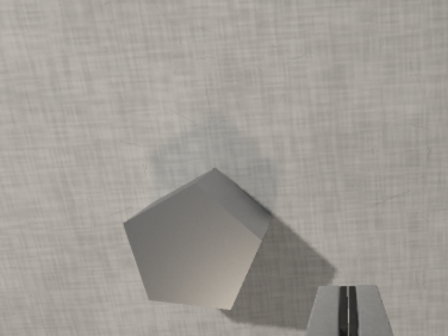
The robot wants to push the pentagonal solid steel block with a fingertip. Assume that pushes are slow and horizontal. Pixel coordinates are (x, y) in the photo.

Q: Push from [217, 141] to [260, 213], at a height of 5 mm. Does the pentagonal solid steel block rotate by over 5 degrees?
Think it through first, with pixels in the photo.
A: In the photo, it goes mostly down.
The center of mass is at [202, 239]. Projected to the push's height, it's at [210, 231].
The push's line passes right of the center of mass.
Pushing down, right of the center of mass, turns it clockwise.
Answer: Yes
